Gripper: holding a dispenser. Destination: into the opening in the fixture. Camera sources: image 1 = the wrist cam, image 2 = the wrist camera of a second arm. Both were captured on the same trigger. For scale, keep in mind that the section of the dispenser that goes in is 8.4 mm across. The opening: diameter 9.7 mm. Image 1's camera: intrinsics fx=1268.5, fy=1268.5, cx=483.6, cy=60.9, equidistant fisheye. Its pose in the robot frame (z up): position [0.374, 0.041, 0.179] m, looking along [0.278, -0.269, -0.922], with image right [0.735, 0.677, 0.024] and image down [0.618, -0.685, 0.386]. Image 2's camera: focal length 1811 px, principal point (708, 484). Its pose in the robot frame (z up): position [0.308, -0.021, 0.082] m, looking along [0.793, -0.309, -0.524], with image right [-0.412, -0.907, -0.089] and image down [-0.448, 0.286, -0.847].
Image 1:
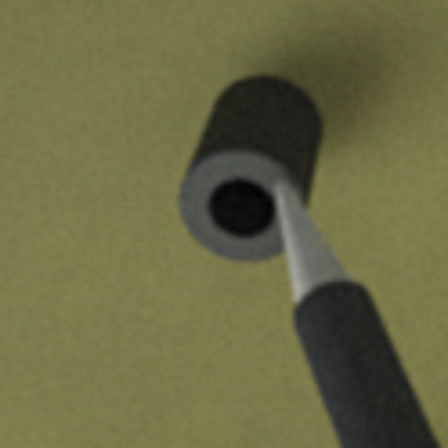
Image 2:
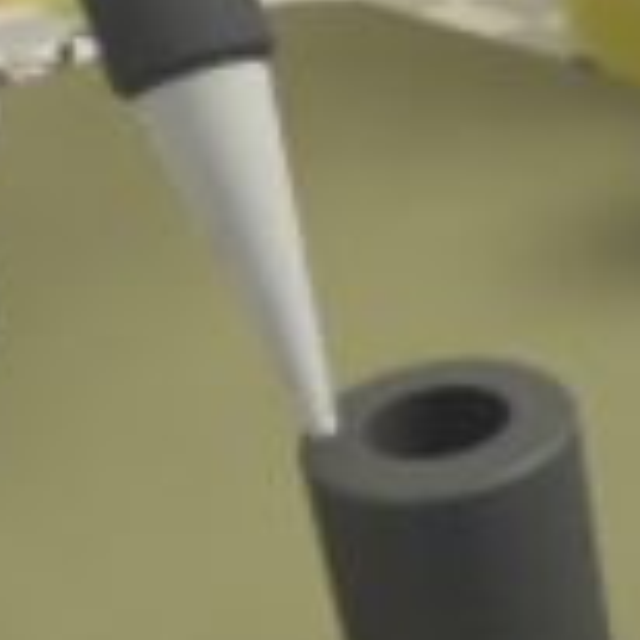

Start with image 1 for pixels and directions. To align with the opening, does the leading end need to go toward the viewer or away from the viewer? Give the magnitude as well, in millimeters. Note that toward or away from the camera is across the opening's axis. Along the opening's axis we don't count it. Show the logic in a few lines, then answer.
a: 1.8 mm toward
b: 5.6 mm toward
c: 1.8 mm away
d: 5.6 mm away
Image 1: leading end at (281, 184), opening at (241, 208)
Image 2: leading end at (323, 434), opening at (437, 421)
Let g be the gap along the axis, d the offset away from image 1's camera, and s the offset to the right in image 1
s ≈ 4.4 mm
In image 1 it looks -4.7 mm out along the axis: 0.51 g + 0.86 d - 0.02 s = -4.7
In image 2 it looks 0.5 mm out along the axis: 0.88 g + 0.28 d + 0.38 s = 0.5
Solving: g = 0.5 mm, d = -5.6 mm
So: d
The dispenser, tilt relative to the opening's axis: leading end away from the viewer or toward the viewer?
Toward
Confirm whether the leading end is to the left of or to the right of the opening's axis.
Right
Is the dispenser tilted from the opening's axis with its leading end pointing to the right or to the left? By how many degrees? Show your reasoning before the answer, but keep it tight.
Leading end at (281, 184)
30 mm back along its center line: (347, 345)
If it were straight, that would be at (251, 306)
The difference has a component of 104.5 px to the right
At about 8.44 px/mm, that's 104.5 / 8.44 = 12.4 mm
Its back end leans asin(12.4 / 30) = 24° that way, so its leading end points to the left
So: Left, 24 deg
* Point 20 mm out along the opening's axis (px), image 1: (219, 286)
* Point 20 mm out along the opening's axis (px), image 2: (380, 126)
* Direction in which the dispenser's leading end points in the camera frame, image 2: [0.30, 0.94, 0.14]
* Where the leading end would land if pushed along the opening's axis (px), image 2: (325, 441)
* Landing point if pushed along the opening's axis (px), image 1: (281, 182)
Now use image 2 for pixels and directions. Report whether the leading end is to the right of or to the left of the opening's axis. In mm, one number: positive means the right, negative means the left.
-7.2
